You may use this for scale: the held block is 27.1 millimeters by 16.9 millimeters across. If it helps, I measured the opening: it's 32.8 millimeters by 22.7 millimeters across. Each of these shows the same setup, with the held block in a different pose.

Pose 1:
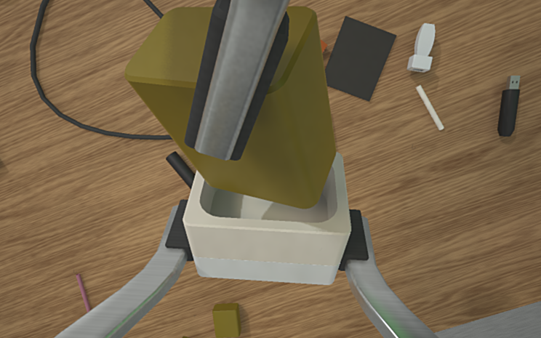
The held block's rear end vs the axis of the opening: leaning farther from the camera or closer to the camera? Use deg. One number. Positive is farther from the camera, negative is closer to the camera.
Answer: -12
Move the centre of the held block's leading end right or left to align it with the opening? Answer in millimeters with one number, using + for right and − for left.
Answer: 0.2
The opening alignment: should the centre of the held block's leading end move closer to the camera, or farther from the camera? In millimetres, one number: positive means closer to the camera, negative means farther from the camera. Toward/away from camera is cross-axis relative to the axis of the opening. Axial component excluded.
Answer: -3.3
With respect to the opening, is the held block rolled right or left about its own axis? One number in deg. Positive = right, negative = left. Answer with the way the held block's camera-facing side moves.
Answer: -20
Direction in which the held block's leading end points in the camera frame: [0.26, 0.47, 0.84]

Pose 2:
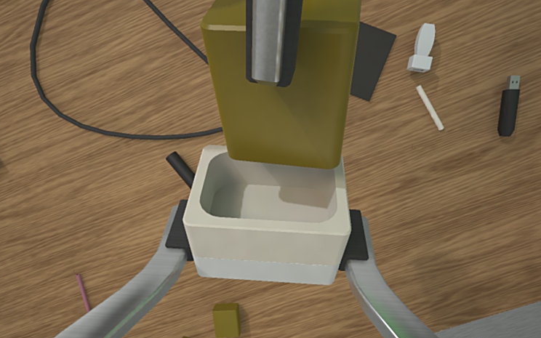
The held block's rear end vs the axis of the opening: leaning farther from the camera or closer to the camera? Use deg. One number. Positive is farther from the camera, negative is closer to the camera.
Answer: -3
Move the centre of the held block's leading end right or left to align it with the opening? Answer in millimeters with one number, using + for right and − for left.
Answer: -3.7
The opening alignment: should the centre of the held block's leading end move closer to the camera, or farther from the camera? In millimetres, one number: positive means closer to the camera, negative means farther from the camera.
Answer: 8.2
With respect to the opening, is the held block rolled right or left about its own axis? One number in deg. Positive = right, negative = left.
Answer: -8
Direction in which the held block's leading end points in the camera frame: [0.07, 0.62, 0.78]

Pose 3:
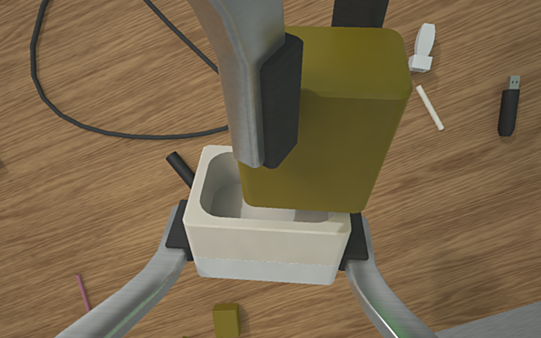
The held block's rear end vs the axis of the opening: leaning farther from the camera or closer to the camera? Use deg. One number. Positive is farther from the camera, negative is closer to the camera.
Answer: -9
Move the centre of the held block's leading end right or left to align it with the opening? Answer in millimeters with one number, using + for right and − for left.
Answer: -8.3
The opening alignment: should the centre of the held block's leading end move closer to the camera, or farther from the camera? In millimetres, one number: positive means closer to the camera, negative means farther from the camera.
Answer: -2.9
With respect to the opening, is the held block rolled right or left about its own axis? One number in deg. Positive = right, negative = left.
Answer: -2
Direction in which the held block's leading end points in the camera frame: [0.03, 0.54, 0.84]

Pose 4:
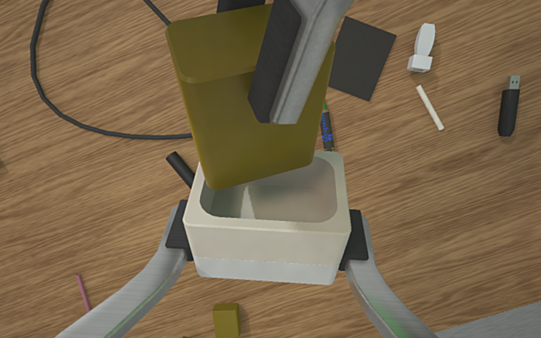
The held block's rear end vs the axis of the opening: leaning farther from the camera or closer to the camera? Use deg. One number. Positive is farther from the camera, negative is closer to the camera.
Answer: -10
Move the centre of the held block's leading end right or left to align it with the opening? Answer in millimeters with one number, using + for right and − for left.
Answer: 4.0
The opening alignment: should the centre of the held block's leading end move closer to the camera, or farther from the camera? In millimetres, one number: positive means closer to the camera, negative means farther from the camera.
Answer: 6.6
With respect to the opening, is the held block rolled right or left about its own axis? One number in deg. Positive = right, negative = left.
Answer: 23
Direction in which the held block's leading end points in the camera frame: [-0.01, 0.51, 0.86]

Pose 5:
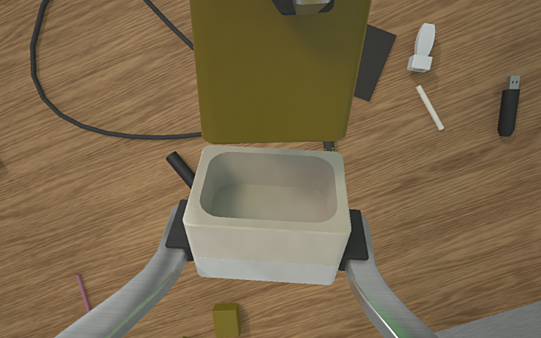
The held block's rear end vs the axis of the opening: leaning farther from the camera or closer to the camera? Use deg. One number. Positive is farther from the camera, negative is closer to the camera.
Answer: 12
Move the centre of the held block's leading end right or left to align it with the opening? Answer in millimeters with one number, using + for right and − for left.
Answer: 0.0
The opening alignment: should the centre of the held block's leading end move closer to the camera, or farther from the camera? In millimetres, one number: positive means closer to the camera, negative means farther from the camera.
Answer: -2.5
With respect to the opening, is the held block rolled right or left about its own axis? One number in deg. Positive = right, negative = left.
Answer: 10
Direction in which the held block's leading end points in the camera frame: [-0.03, 0.79, 0.61]

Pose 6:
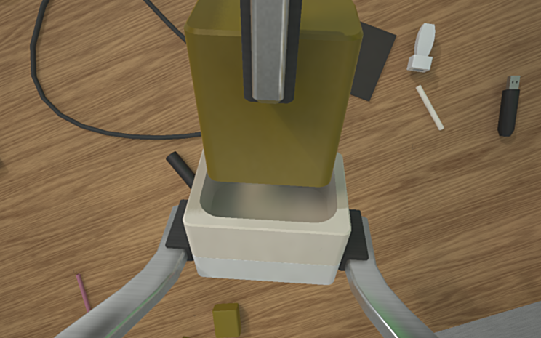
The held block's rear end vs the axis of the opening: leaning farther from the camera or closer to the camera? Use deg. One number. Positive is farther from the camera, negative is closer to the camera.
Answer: 0
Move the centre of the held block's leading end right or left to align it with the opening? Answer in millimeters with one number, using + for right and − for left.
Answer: 0.0
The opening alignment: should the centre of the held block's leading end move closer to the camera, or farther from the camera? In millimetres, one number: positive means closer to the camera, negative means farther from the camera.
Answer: 0.0
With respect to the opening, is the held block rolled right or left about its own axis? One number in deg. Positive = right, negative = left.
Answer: 0
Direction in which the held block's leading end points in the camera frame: [-0.02, 0.65, 0.76]

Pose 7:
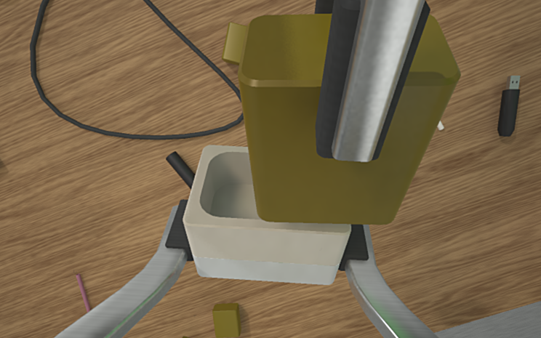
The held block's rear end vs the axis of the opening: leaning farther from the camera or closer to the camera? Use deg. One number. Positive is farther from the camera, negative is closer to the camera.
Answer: -6
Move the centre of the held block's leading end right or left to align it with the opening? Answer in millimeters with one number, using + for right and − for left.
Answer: -12.3
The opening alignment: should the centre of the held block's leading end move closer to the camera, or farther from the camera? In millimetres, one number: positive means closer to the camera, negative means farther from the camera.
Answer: -9.3
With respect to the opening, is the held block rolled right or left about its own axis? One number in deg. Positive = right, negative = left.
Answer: 0
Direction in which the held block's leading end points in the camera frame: [0.05, 0.58, 0.81]

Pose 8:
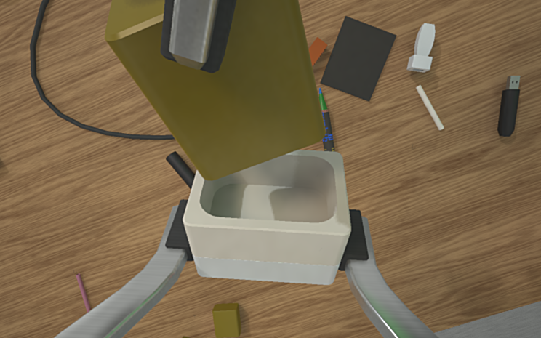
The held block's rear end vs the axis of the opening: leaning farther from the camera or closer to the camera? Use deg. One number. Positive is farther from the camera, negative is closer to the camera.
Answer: -5
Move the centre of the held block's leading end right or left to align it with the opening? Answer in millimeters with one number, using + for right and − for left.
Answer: 2.8
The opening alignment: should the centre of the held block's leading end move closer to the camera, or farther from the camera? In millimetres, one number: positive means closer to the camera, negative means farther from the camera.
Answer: -0.1
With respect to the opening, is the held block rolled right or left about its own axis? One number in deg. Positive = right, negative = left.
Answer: 15
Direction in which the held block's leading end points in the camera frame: [0.28, 0.56, 0.78]
